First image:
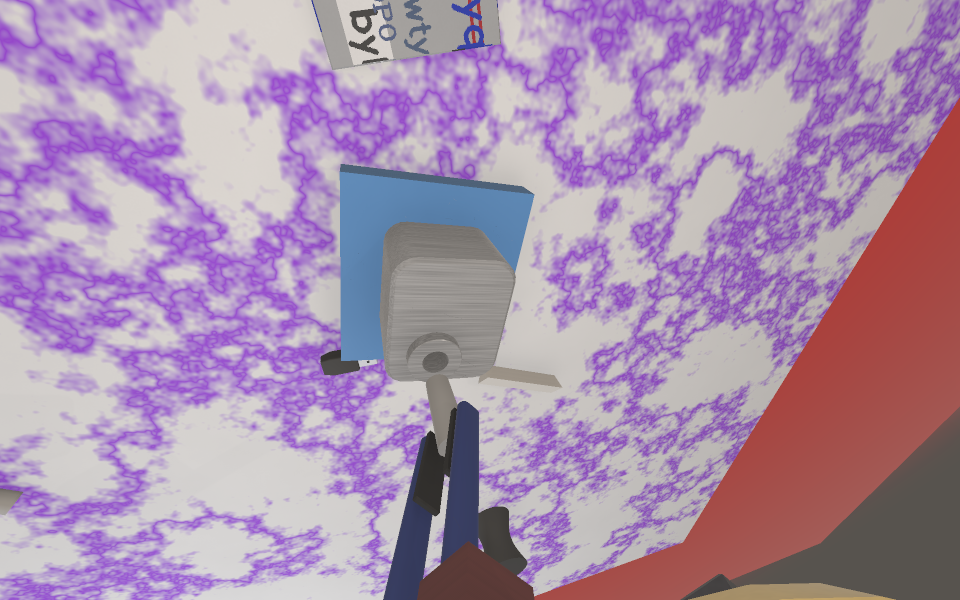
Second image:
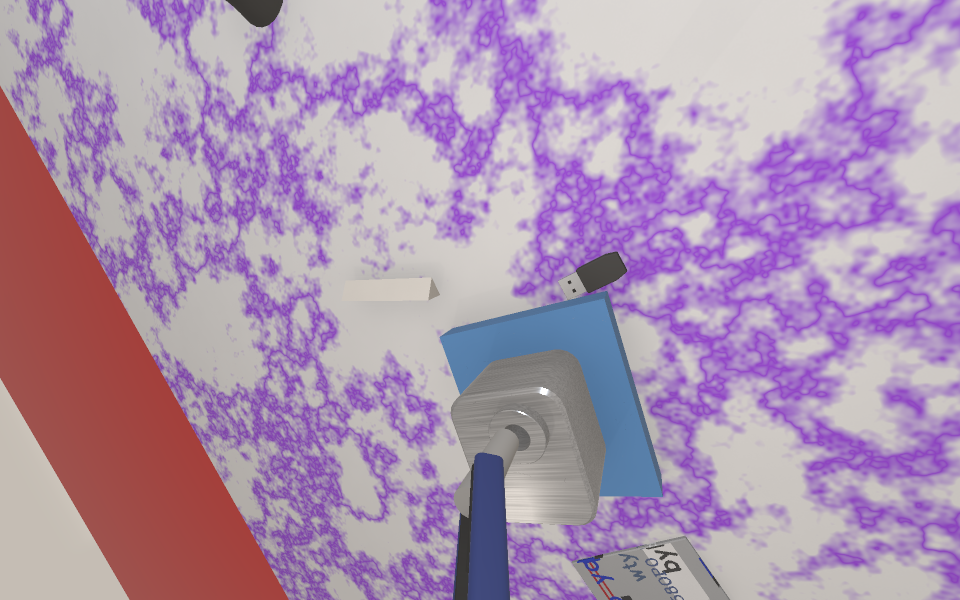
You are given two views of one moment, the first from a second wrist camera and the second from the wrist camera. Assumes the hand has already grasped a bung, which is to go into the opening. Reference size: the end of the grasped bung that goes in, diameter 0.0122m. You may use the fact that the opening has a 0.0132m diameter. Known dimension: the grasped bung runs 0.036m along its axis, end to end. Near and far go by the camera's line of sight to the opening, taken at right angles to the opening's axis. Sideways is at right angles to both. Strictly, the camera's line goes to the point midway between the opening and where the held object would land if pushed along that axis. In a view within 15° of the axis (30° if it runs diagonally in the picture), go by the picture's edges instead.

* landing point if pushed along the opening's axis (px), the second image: (513, 427)
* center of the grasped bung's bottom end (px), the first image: (437, 383)
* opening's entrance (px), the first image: (435, 362)
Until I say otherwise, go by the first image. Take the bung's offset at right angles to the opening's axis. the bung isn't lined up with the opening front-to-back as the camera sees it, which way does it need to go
forward, toward the camera
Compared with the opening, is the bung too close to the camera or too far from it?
Too far
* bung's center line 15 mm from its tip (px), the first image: (443, 406)
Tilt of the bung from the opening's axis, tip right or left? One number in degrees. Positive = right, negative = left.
0
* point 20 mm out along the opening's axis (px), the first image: (443, 391)
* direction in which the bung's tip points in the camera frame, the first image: [-0.28, -0.51, 0.81]
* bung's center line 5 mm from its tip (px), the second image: (502, 447)
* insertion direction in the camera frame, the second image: [0.39, -0.25, 0.89]
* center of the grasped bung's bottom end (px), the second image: (506, 440)
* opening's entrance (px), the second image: (516, 437)
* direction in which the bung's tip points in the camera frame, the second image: [0.39, -0.25, 0.89]
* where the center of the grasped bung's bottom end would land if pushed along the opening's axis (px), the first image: (433, 369)
